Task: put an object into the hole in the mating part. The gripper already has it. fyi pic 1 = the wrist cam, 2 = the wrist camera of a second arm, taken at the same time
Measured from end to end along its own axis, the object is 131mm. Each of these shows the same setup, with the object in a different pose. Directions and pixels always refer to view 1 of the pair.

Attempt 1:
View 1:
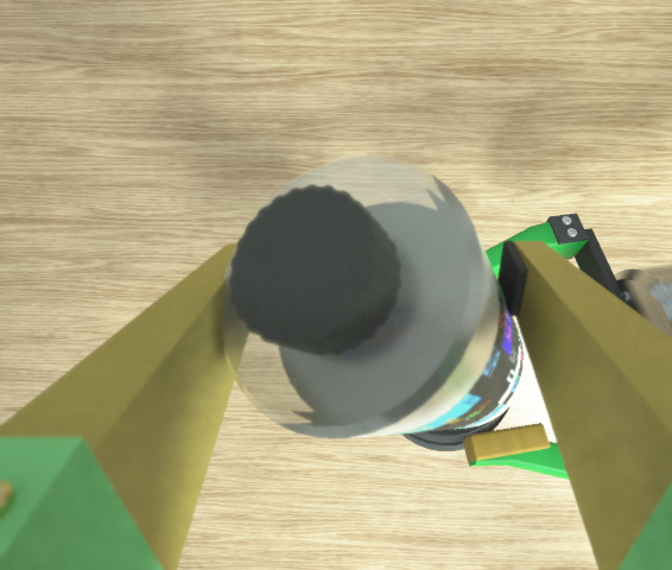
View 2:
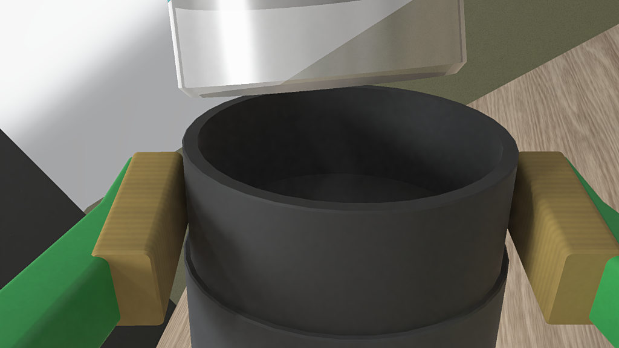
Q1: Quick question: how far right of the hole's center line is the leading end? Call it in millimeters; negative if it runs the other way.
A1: +6.3

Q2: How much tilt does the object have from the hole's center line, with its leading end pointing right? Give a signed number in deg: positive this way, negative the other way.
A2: +13

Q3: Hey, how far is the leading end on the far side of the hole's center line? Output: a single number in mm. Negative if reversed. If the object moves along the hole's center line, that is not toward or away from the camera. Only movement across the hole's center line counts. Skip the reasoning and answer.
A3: -4.1

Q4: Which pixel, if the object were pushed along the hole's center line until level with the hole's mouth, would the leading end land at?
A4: (456, 366)

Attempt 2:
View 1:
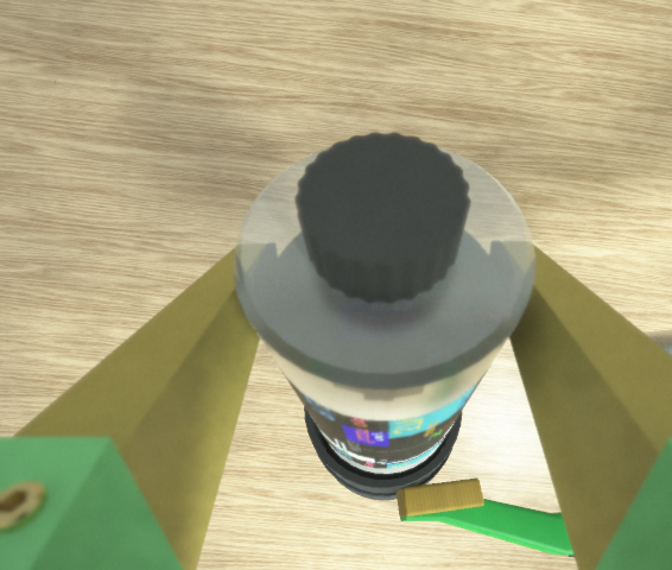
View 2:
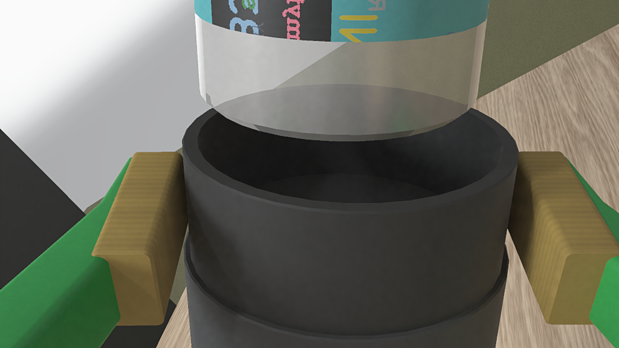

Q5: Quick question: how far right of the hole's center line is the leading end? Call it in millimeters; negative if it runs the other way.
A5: +0.5

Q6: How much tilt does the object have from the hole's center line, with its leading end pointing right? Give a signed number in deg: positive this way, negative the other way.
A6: 0

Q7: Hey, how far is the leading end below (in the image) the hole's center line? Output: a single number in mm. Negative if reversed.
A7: +2.7

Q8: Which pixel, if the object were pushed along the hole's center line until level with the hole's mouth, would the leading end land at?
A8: (384, 406)

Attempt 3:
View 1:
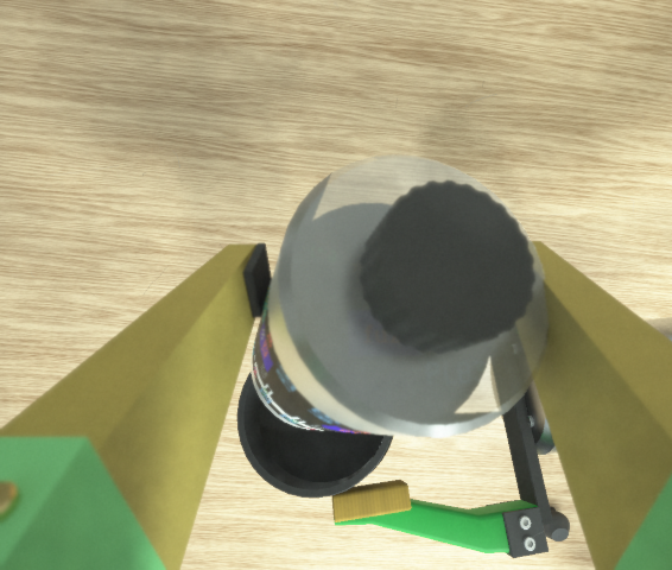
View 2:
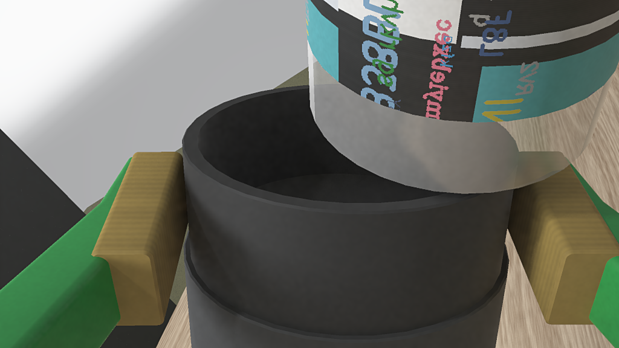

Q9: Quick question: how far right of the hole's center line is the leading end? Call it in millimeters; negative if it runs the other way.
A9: +1.0

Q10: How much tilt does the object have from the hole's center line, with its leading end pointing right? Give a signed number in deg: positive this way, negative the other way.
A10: -19

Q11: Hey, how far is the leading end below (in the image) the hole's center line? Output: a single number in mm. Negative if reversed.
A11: -20.2

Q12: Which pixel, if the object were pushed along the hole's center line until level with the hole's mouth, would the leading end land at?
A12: (319, 364)

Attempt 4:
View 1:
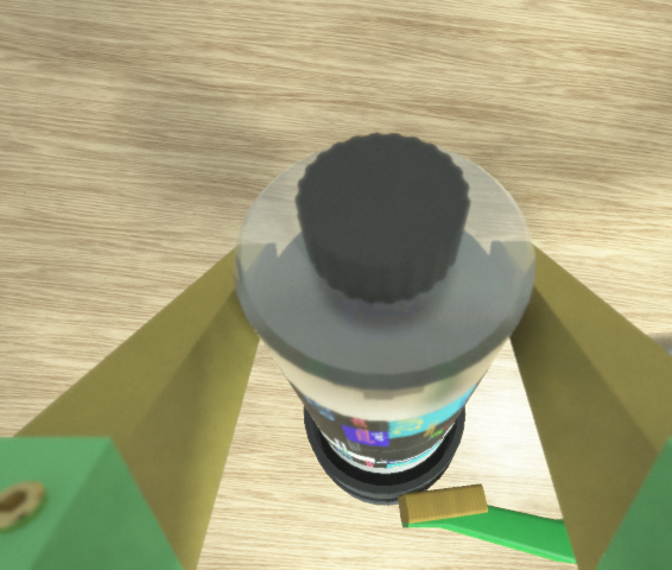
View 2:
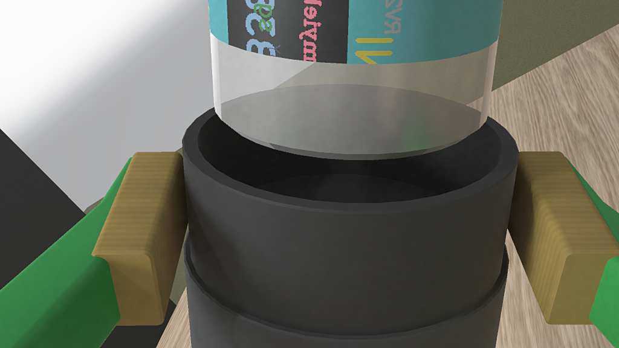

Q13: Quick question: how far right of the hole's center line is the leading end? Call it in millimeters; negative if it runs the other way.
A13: 0.0

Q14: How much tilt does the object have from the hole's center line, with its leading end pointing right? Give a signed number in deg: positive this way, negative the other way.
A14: 0

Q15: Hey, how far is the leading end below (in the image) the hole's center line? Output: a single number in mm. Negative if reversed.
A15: 0.0

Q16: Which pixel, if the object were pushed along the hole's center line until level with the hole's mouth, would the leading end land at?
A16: (384, 404)

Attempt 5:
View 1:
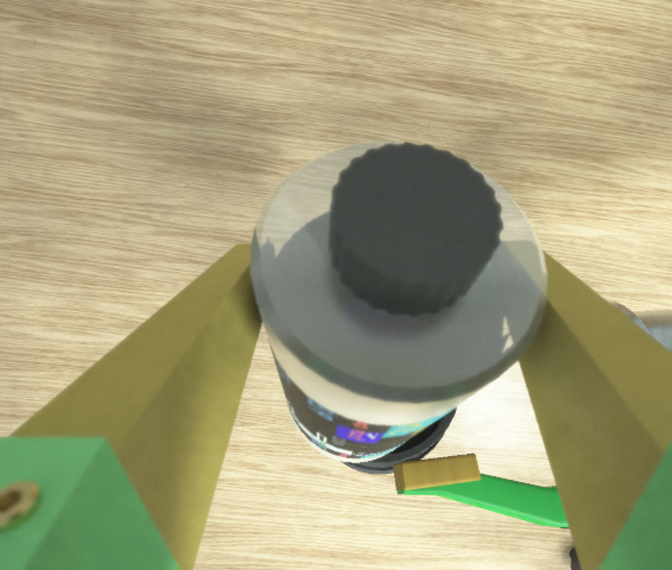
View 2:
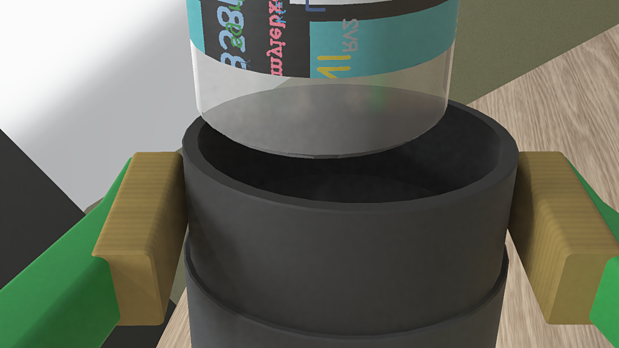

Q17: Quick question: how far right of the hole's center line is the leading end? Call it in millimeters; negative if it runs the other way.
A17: -11.5

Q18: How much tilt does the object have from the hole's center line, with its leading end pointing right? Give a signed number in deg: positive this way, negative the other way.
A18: -6

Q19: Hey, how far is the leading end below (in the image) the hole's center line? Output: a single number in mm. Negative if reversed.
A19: +7.1

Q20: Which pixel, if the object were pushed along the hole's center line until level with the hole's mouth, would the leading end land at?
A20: (355, 393)
